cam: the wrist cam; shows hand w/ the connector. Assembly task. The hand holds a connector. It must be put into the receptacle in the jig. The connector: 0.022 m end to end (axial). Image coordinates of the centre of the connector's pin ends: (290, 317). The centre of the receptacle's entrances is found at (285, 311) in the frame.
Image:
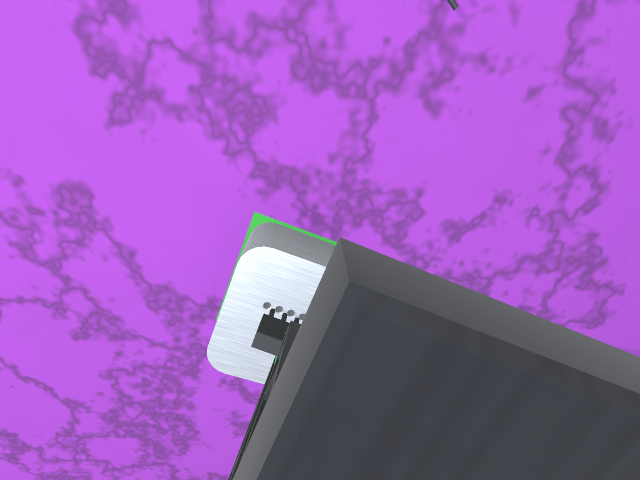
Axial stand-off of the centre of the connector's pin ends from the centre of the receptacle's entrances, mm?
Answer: 2.9 mm

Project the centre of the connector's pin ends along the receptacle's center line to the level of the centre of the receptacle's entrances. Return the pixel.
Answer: (290, 313)

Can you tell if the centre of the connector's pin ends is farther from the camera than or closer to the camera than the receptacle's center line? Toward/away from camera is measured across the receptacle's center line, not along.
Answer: Farther

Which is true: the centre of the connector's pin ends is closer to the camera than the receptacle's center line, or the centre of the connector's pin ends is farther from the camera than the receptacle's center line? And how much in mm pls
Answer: Farther, 0.8 mm

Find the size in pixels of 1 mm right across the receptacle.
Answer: 2.5

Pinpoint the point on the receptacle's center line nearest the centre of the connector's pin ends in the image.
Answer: (285, 315)

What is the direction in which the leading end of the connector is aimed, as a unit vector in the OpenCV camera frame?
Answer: [0.02, -0.27, 0.96]
